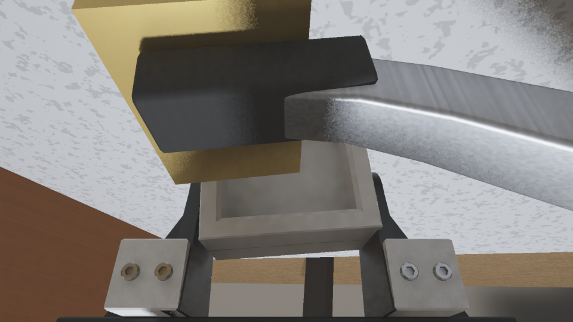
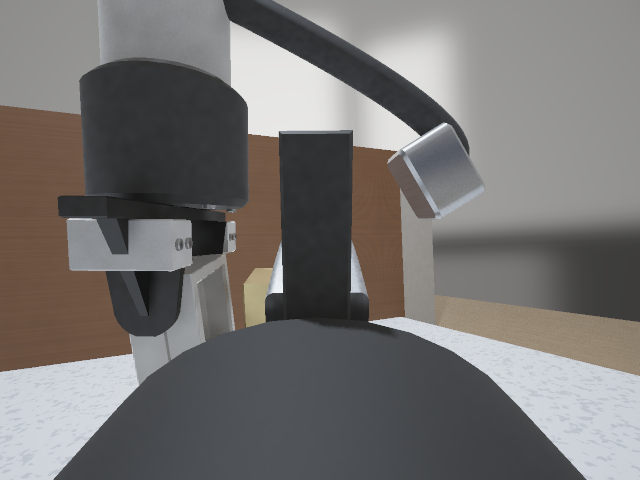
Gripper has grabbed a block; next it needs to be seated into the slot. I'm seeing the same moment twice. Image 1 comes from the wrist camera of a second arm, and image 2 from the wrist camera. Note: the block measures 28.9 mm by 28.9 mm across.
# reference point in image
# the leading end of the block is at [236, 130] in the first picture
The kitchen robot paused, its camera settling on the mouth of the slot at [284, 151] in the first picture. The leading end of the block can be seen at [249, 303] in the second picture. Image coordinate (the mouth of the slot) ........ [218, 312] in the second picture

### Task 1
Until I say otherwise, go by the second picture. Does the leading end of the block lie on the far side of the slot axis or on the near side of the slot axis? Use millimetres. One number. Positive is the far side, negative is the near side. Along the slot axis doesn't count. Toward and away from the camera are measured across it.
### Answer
12.0
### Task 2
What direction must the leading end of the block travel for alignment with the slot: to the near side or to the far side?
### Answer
near side
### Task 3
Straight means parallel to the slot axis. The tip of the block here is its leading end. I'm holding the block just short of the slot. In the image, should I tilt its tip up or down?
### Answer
Down
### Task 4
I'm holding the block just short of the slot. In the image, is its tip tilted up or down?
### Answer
Up
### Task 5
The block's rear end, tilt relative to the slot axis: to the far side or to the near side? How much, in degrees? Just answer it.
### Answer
far side, 1.3°
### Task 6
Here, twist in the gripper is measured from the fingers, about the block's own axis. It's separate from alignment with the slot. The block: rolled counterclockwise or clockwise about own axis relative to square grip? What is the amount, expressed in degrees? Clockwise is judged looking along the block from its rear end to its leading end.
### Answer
0.0°
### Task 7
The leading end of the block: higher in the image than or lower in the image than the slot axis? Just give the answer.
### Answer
higher
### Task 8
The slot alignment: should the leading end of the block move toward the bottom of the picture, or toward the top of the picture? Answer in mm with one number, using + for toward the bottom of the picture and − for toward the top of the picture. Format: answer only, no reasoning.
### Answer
3.4
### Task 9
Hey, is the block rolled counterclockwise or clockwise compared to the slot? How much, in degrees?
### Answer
counterclockwise, 2.2°
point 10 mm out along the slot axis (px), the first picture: [284, 133]
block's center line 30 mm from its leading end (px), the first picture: [216, 34]
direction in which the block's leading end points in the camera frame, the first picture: [0.00, 0.52, 0.86]
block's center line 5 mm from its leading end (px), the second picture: [259, 303]
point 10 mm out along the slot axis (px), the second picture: [239, 311]
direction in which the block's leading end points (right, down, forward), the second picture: [-1.00, 0.01, 0.01]
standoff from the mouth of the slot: 12.2 mm
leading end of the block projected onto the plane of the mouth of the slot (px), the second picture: [225, 304]
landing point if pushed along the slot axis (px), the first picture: [241, 153]
